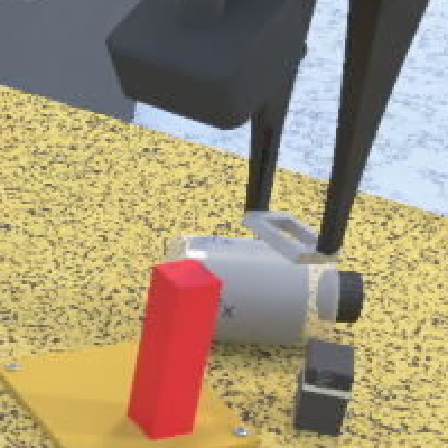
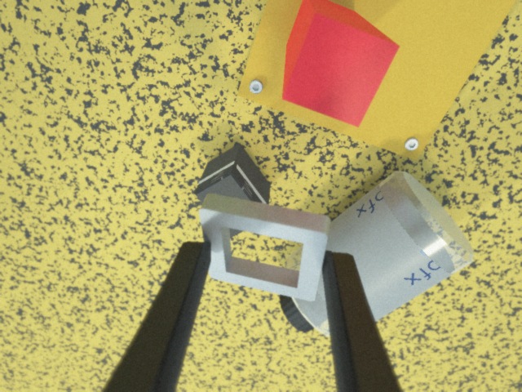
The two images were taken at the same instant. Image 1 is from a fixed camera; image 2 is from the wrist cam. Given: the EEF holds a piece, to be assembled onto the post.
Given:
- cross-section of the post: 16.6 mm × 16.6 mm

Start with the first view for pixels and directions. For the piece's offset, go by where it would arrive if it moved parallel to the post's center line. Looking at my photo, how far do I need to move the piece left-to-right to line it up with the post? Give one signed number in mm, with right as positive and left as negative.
-29.8 mm
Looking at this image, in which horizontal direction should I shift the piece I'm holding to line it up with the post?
To the left.
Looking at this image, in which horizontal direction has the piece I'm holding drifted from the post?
To the right.
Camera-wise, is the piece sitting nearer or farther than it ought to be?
farther
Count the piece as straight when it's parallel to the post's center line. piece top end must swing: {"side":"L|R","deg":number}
{"side":"L","deg":17}
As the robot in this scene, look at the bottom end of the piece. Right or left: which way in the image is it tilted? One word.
left
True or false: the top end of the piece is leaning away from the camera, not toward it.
True
